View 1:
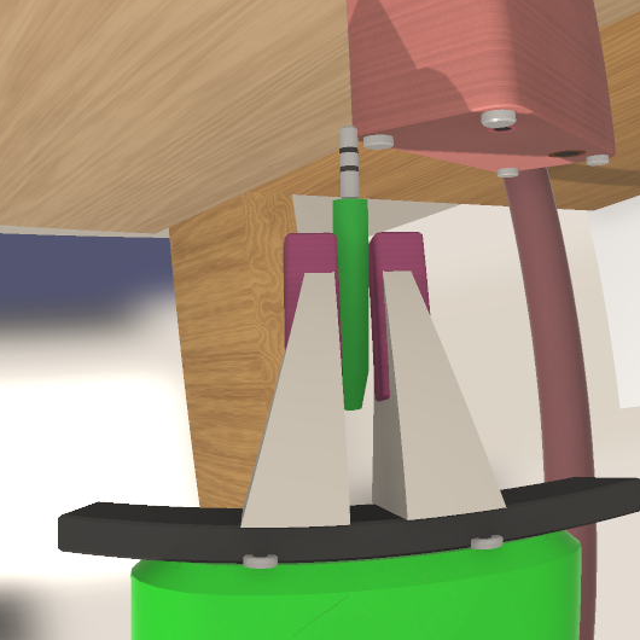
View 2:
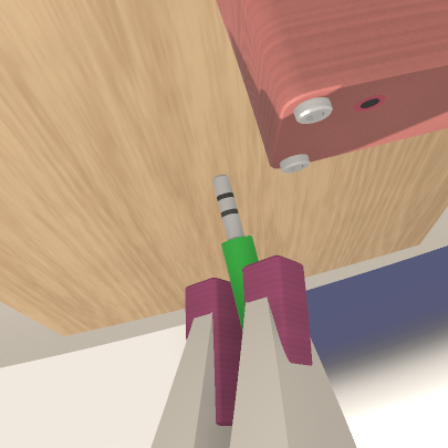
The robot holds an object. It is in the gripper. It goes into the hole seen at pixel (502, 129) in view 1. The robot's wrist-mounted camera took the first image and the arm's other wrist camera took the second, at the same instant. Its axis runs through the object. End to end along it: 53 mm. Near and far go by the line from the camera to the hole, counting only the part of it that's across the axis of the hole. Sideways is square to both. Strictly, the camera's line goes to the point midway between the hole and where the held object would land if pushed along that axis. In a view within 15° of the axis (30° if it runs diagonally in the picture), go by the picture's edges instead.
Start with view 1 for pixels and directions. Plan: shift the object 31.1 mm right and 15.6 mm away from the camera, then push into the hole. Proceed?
Yes. It's already straight, so go ahead.
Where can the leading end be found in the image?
[348, 127]
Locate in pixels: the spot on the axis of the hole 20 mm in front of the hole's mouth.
[508, 224]
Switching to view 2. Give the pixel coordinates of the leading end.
[219, 176]
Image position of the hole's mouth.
[369, 103]
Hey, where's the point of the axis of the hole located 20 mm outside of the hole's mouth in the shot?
[405, 205]
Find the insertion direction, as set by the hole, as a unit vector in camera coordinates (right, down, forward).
[-0.22, -0.95, 0.24]
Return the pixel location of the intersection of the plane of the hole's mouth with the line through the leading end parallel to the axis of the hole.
[218, 170]
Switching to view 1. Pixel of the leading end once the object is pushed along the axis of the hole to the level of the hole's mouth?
[347, 119]
